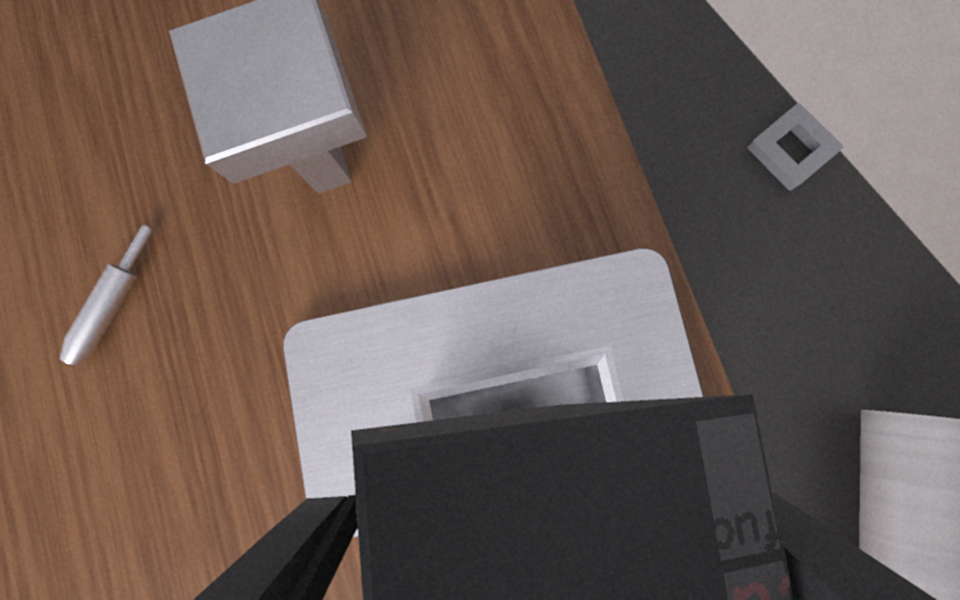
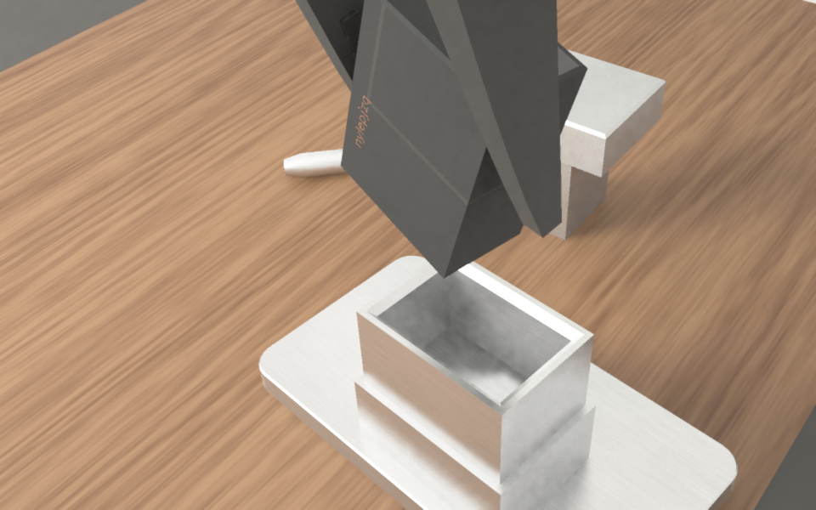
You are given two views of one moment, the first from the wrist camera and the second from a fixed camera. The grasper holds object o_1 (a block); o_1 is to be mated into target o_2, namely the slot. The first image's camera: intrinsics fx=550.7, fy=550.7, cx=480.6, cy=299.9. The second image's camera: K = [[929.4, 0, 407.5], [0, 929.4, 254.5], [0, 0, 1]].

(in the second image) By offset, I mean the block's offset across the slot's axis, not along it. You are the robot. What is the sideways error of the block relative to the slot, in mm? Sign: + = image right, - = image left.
-10 mm
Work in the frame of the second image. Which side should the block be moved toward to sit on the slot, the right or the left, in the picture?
right
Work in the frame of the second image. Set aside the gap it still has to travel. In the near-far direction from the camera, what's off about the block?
It's too far from the camera.
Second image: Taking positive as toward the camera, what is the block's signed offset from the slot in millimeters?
-7 mm
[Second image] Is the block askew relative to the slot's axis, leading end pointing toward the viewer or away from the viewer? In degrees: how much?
12° away
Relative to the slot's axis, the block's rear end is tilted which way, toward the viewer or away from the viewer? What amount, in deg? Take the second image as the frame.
12° toward
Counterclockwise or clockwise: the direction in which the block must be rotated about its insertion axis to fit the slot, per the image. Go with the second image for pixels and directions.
counterclockwise
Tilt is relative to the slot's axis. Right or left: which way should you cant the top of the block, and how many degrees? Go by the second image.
Left, 12 degrees
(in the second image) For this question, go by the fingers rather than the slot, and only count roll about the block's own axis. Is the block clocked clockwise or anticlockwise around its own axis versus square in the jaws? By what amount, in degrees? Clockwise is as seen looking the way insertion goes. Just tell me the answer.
3° anticlockwise
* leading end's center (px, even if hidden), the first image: (467, 484)
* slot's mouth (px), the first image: (525, 438)
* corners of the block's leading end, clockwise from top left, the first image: (355, 433), (557, 408), (573, 532), (365, 570)
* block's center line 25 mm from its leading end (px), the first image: (506, 506)
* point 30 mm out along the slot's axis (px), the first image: (529, 454)
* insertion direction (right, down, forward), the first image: [0.05, 0.15, 0.99]
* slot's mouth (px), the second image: (472, 322)
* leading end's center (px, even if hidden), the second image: (428, 201)
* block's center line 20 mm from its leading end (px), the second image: (444, 142)
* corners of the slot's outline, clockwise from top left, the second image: (376, 310), (448, 258), (572, 335), (500, 397)
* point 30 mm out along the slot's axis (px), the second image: (472, 231)
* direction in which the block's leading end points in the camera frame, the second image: [-0.15, 0.59, 0.79]
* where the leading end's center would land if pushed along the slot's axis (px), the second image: (433, 305)
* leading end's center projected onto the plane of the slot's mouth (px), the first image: (478, 458)
